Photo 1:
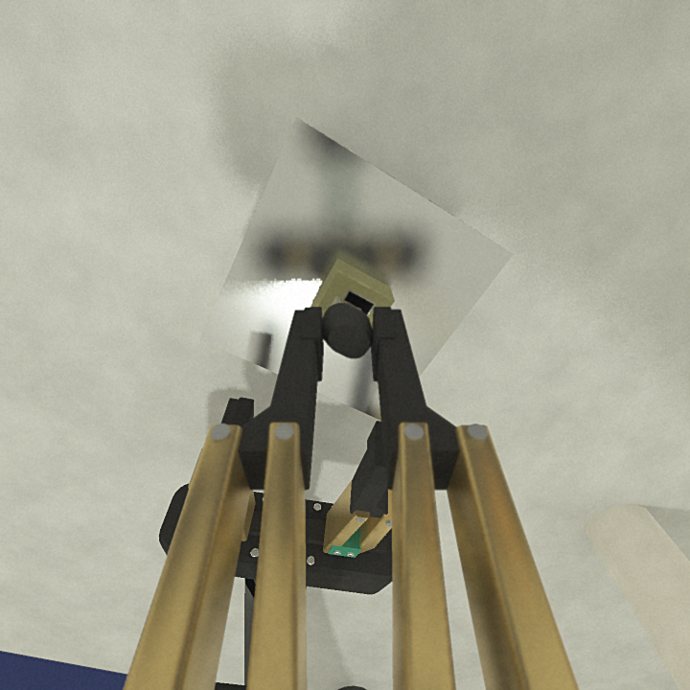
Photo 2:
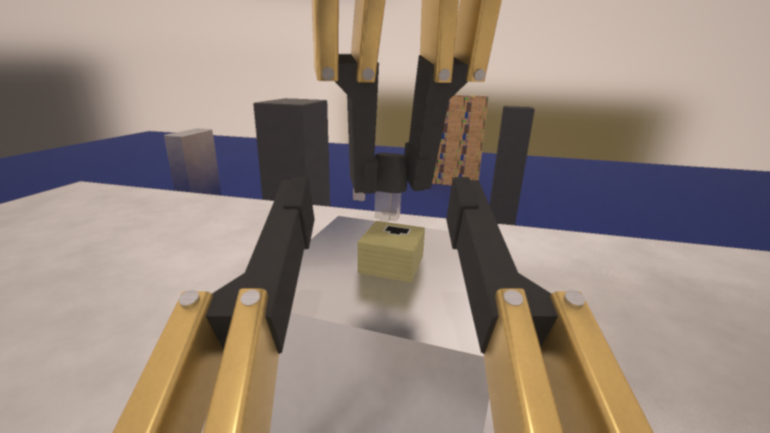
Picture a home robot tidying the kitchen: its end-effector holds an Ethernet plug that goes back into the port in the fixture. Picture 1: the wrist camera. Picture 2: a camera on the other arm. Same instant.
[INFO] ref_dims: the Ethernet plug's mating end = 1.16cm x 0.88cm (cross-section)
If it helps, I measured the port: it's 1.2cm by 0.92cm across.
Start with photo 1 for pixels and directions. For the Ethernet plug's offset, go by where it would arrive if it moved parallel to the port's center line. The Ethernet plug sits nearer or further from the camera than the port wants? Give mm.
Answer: Nearer, 1.0 mm.

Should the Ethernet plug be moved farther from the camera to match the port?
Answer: Yes

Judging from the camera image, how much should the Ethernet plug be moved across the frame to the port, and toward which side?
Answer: 5.4 mm toward the right

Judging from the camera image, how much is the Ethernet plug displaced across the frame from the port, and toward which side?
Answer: 5.4 mm toward the left

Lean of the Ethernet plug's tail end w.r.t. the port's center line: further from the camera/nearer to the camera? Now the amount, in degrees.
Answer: nearer, 3°

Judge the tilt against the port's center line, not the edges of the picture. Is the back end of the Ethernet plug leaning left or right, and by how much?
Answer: Right, 2°
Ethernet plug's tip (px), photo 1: [344, 309]
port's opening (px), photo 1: [357, 304]
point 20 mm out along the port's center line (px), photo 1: [359, 324]
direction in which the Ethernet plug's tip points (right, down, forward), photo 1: [-0.04, -0.42, 0.91]
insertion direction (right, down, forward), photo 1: [-0.01, -0.47, 0.88]
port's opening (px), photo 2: [397, 229]
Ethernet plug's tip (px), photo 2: [387, 218]
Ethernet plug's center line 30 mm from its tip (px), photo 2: [390, 159]
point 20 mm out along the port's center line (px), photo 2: [398, 193]
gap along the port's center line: 6.7 mm
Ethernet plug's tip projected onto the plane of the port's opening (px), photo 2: [386, 230]
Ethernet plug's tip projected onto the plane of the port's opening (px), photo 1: [344, 303]

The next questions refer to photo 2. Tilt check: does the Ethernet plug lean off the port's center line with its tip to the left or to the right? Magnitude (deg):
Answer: left, 1°
